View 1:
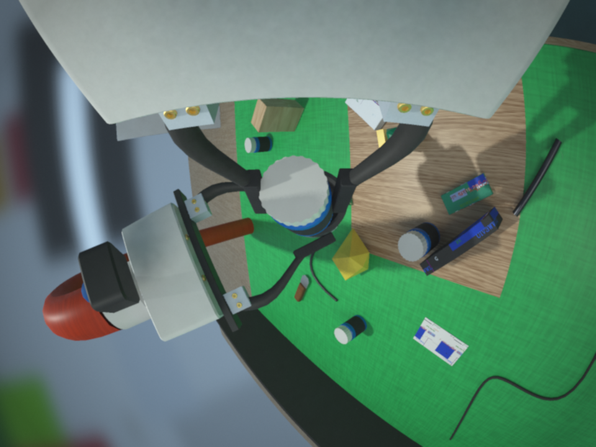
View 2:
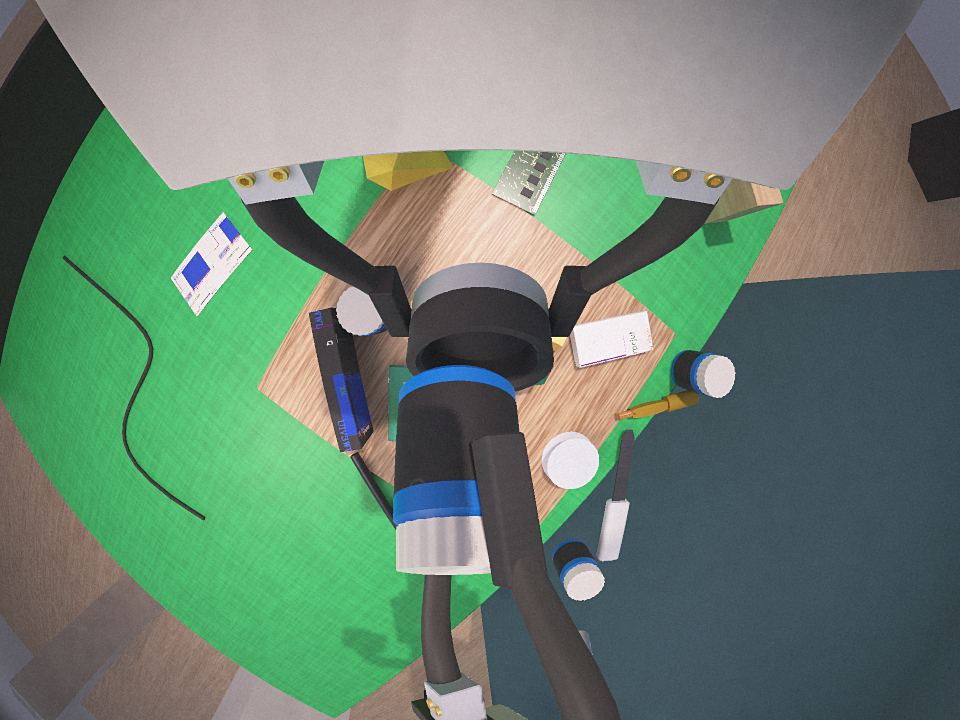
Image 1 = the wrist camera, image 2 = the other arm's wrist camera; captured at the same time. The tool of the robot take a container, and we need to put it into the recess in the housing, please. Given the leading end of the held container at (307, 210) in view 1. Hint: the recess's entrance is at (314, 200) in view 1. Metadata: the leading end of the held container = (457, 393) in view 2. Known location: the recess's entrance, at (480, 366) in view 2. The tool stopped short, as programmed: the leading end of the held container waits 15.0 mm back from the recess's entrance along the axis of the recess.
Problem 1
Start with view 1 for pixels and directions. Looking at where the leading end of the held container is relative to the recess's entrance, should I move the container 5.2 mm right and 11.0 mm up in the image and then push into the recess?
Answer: Not yet. Swing the container's back end 6 degrees right, pivoting on its leading end. Then make that move, and guide it straight in.
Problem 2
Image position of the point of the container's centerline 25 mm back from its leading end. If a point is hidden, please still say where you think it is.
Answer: (301, 202)
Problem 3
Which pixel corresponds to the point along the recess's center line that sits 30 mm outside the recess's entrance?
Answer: (314, 189)
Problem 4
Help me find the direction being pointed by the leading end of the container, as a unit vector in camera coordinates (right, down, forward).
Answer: [0.17, 0.15, 0.97]
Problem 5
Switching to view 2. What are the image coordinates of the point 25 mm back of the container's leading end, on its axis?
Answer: (458, 467)
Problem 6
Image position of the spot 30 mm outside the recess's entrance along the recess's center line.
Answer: (480, 446)
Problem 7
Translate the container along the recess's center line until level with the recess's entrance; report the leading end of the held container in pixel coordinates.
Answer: (458, 353)
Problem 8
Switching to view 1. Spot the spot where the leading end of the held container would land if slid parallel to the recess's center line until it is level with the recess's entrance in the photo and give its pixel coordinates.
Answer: (307, 214)
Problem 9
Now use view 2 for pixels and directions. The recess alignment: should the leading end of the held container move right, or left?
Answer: Right
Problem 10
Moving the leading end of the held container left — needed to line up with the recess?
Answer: No
